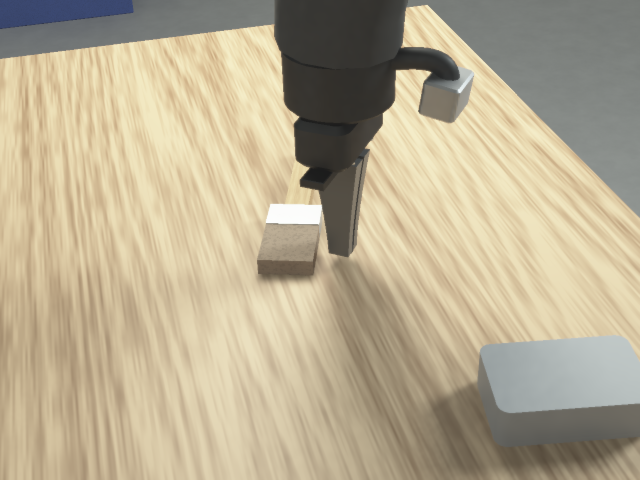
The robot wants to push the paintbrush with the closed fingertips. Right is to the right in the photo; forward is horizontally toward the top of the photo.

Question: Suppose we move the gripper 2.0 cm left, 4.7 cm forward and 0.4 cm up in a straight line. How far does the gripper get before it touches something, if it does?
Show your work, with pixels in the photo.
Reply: Path of the gripper's tip: (342, 250) to (313, 210)
Height above the table: 0.8 cm to 1.1 cm
After 2.1 cm, a finger hits the paintbrush at (317, 234).
Answer: About 2.1 cm
